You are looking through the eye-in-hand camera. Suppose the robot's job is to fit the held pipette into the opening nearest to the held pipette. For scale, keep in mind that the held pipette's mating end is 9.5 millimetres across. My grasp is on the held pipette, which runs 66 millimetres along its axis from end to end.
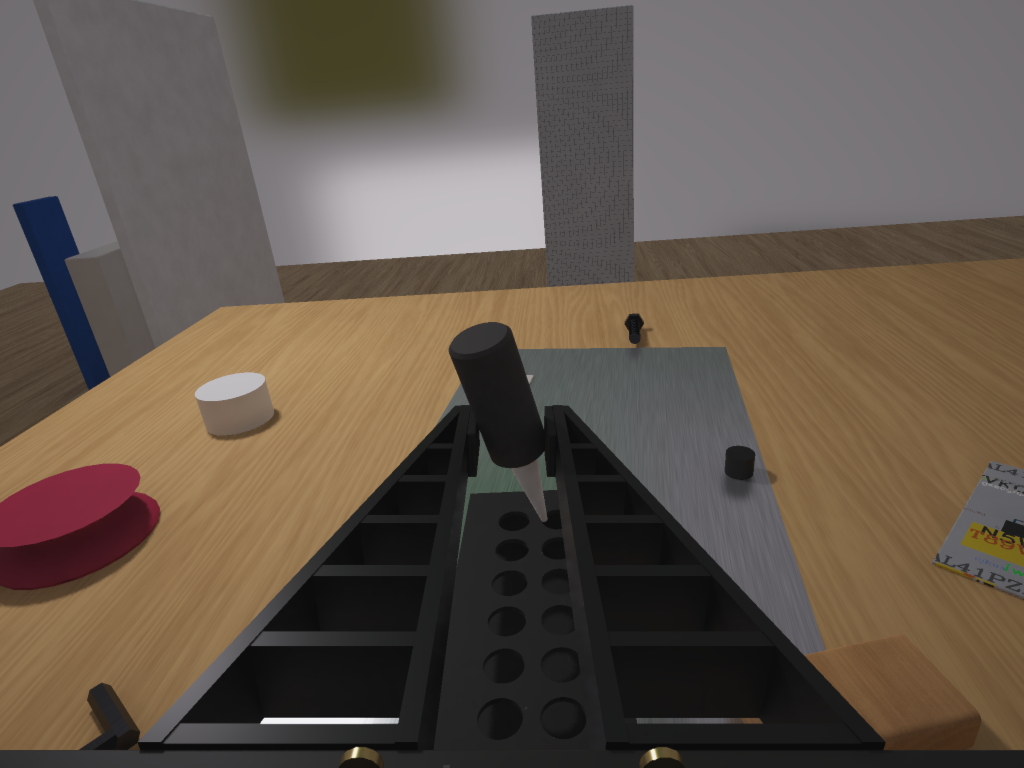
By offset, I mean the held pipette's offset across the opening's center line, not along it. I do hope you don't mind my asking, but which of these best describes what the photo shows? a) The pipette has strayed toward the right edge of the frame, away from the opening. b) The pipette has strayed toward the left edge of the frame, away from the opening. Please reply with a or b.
b
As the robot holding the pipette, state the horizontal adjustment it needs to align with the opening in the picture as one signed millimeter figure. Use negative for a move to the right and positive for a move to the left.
-2 mm
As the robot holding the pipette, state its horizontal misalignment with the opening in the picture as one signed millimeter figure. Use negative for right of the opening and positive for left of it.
+2 mm
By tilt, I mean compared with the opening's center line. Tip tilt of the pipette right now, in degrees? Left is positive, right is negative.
-11°
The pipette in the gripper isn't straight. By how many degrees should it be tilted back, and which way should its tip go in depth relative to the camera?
8°, tip toward the camera
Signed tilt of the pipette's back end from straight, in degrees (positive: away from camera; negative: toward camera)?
-8°
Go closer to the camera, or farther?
Closer.
